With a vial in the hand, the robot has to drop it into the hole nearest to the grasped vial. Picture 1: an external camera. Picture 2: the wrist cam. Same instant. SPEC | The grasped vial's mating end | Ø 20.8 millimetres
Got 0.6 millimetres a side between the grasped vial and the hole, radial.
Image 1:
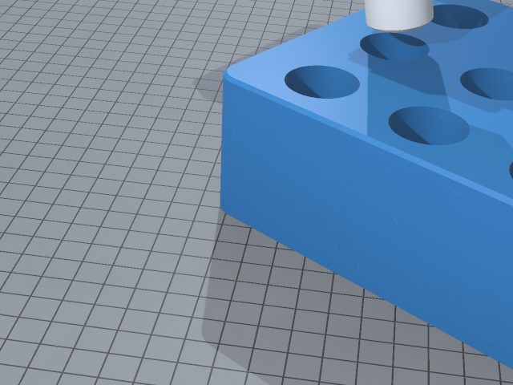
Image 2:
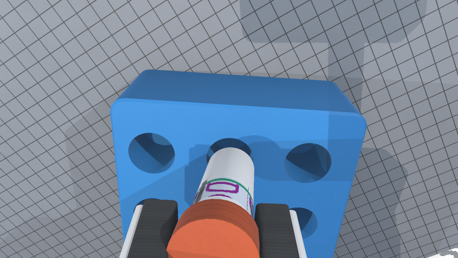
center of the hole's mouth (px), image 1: (394, 46)
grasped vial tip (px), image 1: (399, 21)
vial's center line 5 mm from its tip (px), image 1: (398, 6)
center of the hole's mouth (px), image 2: (229, 158)
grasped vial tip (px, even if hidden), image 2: (231, 168)
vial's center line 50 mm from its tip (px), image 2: (218, 230)
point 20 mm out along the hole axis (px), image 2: (228, 183)
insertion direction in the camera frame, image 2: [0.03, -0.43, 0.90]
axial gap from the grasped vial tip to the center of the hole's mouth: 8.1 mm
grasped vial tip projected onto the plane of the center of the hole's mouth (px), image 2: (231, 159)
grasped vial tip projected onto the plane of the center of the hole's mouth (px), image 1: (396, 45)

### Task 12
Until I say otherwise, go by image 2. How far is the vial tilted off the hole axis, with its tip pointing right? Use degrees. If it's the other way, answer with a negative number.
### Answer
4

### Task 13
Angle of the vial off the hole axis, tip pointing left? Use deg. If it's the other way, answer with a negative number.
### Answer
-4

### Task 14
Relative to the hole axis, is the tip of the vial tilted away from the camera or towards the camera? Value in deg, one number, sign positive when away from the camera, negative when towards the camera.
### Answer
10

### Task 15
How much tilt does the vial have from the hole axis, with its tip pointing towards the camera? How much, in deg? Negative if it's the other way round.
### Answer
-10

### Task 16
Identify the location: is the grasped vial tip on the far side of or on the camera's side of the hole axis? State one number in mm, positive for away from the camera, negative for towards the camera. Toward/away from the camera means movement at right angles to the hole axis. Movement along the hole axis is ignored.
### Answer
0.3
